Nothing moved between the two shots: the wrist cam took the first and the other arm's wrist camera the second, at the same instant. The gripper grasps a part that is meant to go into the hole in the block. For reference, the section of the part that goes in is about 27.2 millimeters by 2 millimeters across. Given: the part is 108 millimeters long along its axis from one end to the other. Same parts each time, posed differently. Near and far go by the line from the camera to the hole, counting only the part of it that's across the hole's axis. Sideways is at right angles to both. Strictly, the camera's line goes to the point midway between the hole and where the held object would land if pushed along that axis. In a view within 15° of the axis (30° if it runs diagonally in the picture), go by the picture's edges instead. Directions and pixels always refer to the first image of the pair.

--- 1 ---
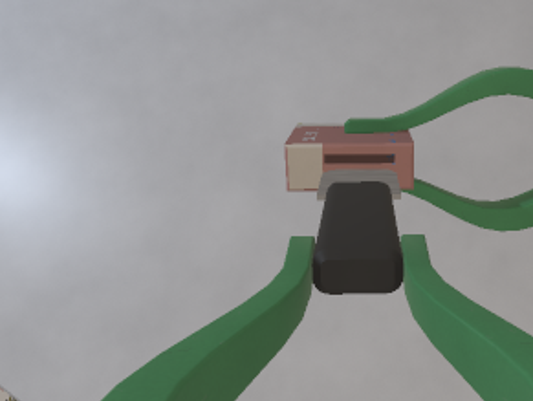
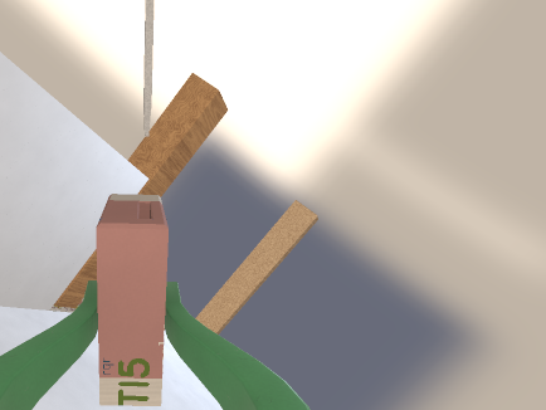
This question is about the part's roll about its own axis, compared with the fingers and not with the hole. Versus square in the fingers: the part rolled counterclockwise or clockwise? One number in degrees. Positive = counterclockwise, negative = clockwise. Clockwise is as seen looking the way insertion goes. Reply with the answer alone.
0

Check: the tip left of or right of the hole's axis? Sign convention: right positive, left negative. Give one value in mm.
0.0
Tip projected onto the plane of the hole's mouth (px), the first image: (359, 159)
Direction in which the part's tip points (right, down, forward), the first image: [-0.04, -0.33, 0.94]
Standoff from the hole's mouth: 21.9 mm

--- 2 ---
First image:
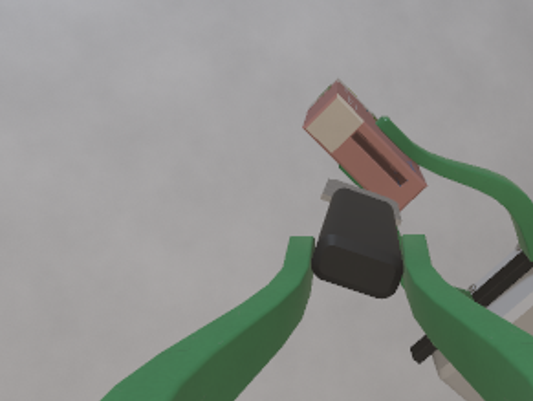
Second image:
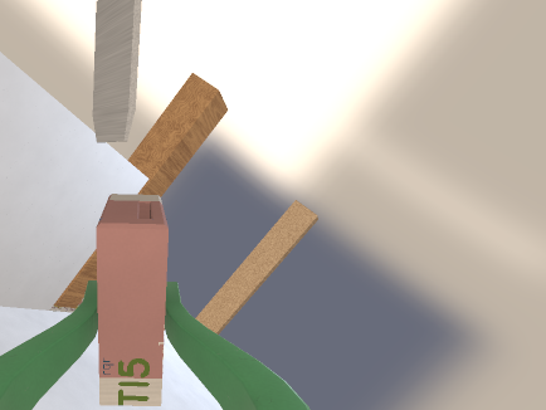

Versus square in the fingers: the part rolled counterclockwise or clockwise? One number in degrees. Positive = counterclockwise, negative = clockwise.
-20

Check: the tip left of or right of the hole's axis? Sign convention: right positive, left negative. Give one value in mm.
-7.6
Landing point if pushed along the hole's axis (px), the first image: (361, 177)
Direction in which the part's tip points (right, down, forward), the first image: [-0.03, -0.26, 0.97]
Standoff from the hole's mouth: 19.8 mm

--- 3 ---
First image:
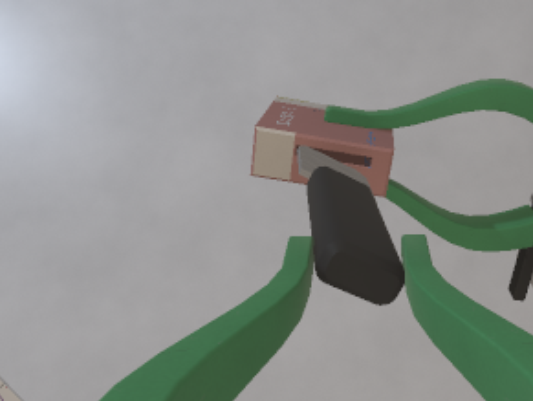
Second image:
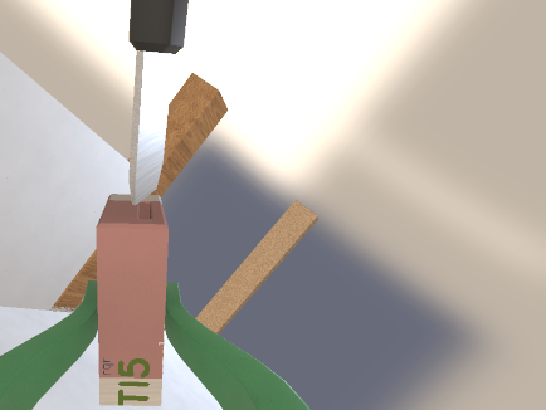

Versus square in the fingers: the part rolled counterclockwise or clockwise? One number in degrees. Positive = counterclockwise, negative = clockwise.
-29

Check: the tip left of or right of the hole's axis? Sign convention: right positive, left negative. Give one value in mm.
-0.7
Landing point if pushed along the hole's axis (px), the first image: (331, 156)
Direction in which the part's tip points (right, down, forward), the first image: [-0.15, -0.38, 0.91]
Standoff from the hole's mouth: 3.9 mm

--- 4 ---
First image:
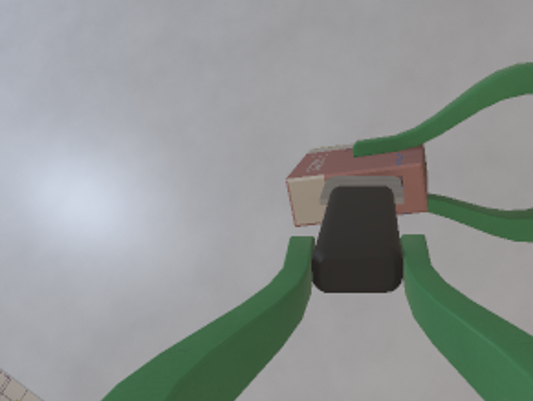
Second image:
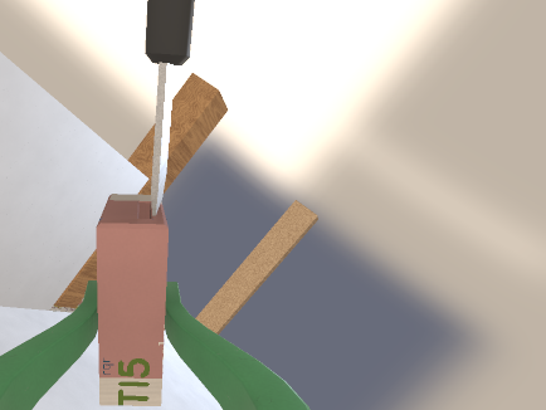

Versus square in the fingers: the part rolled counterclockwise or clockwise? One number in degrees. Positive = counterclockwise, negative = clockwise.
0

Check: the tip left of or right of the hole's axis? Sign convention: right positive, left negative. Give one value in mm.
-1.8
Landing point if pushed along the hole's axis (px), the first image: (364, 176)
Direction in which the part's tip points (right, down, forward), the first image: [-0.02, -0.31, 0.95]
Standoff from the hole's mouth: 1.0 mm

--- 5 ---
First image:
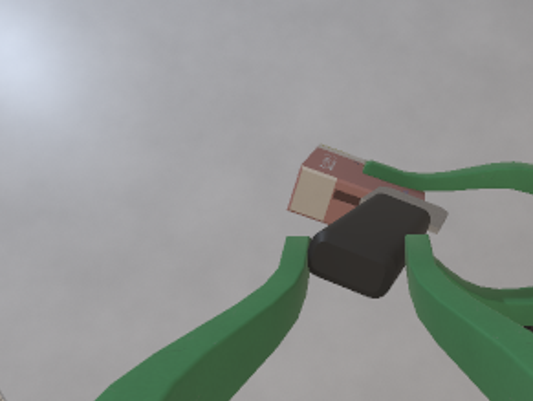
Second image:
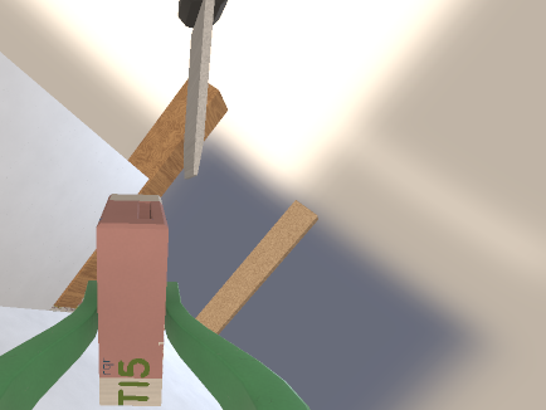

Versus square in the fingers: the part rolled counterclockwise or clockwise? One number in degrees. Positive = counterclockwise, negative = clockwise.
-20

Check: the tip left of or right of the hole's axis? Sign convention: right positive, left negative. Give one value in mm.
+19.2
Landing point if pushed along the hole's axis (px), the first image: (416, 192)
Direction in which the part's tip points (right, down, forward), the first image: [0.18, -0.22, 0.96]
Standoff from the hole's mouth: 11.9 mm

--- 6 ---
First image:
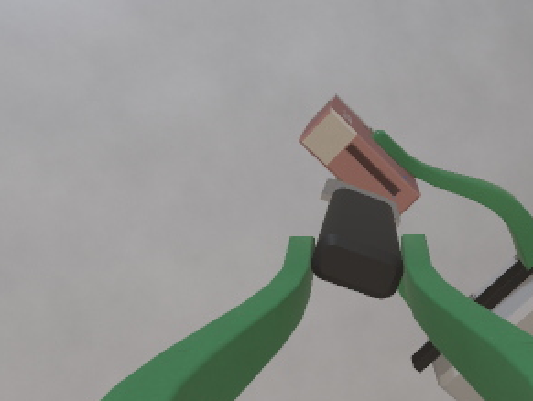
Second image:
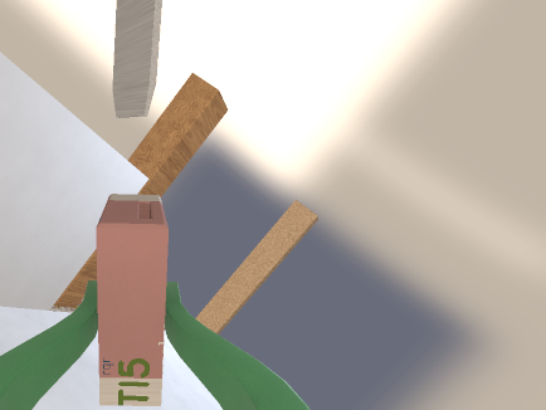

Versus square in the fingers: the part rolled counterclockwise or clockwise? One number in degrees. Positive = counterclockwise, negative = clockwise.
-21

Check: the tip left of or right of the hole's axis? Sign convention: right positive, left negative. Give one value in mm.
-5.0
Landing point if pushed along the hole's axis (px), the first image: (361, 174)
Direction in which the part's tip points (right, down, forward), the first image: [-0.03, -0.26, 0.97]
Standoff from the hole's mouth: 26.8 mm
